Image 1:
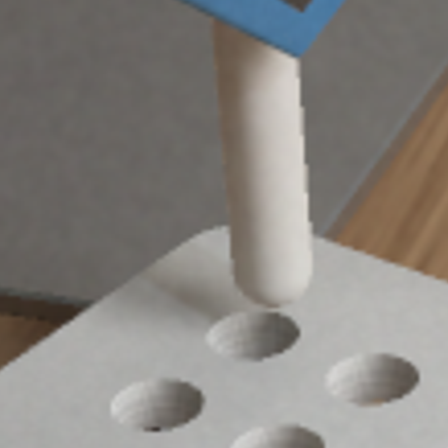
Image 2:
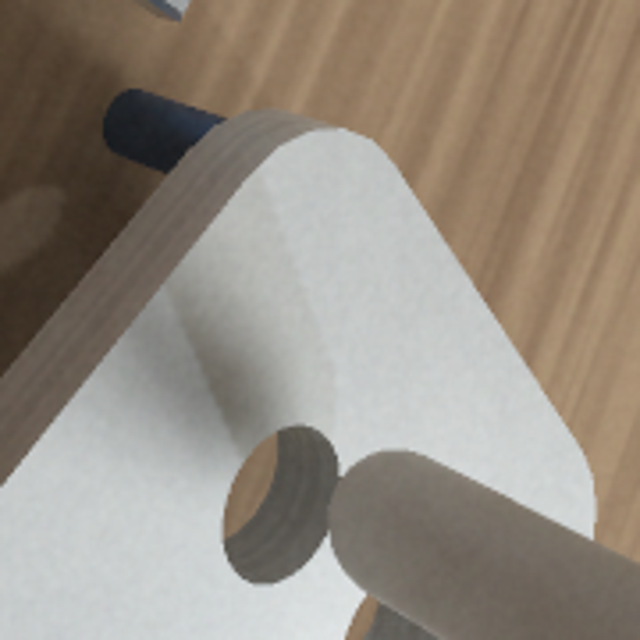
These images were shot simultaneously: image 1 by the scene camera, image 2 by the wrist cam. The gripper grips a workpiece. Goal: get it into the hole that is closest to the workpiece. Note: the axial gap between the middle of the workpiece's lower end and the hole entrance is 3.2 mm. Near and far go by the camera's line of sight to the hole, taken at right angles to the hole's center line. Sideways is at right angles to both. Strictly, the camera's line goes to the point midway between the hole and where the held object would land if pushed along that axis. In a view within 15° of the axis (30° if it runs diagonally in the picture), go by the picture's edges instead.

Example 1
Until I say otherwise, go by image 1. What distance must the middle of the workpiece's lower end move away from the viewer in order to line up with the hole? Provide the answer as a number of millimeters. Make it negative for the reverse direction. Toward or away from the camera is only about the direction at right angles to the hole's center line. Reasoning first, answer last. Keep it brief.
Image 1: leading end at [274, 301], hole at [253, 335]
Image 2: leading end at [350, 497], hole at [283, 504]
Let g be the gap along the axis, d the offset away from image 1's camera, and s the offset to the right in image 1
s ≈ 2.6 mm
In image 1 it looks 3.4 mm out along the axis: 0.85 g + 0.53 d = 3.4
In image 2 it looks -2.4 mm across the axis (down is positive): -0.89 d - 0.46 s = -2.4
Solving: g = 3.2 mm, d = 1.4 mm
Answer: -1.4
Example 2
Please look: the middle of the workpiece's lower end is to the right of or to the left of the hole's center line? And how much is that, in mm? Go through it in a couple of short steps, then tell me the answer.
Leading end at [274, 301], hole at [253, 335]
Gap along the axis ≈ 3.2 mm
Pushed straight in, it lands at [276, 326]
Its miss has a component of 23.9 px to the right
Scale that way ≈ 9.15 px/mm
Offset = 23.9 / 9.15 = 2.6 mm
Answer: 2.6 mm right
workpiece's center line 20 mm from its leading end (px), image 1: [262, 138]
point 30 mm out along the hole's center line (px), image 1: [233, 89]
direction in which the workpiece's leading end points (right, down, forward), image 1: [0.07, 0.77, 0.63]
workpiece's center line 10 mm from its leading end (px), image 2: [470, 564]
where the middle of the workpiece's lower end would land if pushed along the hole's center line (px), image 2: [315, 478]
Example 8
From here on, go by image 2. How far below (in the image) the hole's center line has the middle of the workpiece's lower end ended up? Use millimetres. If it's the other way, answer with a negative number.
-2.4
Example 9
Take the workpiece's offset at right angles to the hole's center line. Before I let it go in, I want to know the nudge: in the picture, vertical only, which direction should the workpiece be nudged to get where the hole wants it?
Down
